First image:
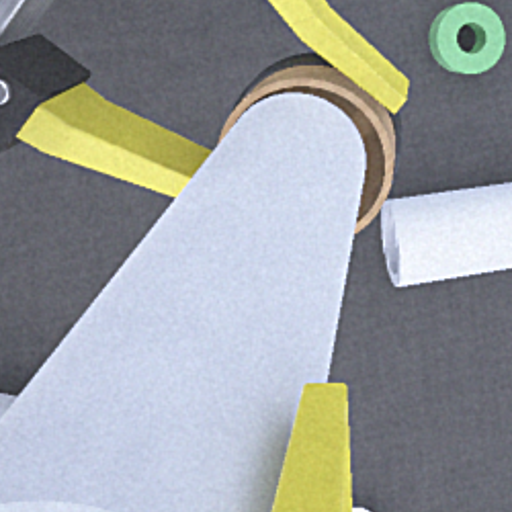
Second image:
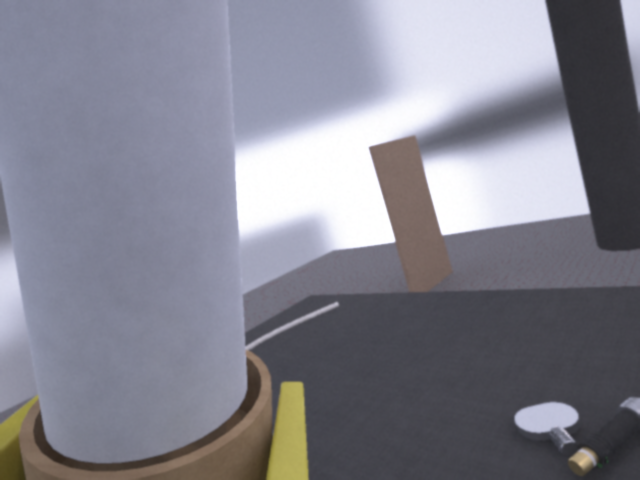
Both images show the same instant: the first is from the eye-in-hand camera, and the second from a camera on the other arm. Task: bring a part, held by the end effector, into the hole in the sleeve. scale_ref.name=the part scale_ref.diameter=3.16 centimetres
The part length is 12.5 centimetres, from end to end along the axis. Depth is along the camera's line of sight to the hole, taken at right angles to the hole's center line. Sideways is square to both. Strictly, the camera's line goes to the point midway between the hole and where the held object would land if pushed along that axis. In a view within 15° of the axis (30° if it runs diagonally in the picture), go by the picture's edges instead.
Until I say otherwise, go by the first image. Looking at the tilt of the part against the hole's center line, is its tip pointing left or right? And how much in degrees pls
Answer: left, 1 deg
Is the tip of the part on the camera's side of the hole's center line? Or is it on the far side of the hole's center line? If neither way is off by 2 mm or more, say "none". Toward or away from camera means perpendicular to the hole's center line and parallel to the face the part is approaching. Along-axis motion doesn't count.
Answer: none
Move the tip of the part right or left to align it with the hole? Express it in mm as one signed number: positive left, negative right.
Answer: -2
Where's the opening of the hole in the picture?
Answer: (304, 164)
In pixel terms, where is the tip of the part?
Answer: (295, 161)
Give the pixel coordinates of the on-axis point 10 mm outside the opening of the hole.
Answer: (297, 179)
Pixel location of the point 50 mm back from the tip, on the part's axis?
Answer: (252, 256)
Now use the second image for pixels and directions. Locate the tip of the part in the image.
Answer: (154, 394)
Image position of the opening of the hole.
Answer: (158, 391)
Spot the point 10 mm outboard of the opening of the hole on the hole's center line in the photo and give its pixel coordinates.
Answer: (153, 339)
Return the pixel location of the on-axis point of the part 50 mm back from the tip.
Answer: (122, 88)
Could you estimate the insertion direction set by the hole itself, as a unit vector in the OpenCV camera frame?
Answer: [0.00, 0.98, 0.22]
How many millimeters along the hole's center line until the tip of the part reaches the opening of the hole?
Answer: 1 mm
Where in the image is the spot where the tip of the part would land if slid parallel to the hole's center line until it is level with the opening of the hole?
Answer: (155, 398)
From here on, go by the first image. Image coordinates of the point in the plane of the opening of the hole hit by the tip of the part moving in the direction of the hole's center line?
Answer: (296, 159)
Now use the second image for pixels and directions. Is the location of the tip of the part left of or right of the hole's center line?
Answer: left
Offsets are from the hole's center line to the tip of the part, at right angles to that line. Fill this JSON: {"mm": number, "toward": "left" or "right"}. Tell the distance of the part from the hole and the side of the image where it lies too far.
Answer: {"mm": 1, "toward": "left"}
